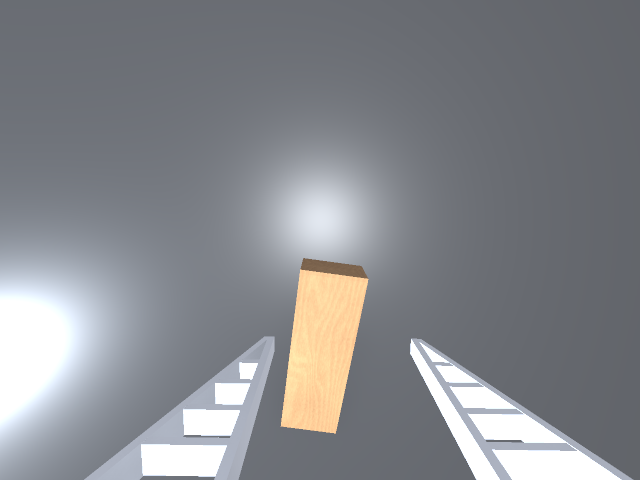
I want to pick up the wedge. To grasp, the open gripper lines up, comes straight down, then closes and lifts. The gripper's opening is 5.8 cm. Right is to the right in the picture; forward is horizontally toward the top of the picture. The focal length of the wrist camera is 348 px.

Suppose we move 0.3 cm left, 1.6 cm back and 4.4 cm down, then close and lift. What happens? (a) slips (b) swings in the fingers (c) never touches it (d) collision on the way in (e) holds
e
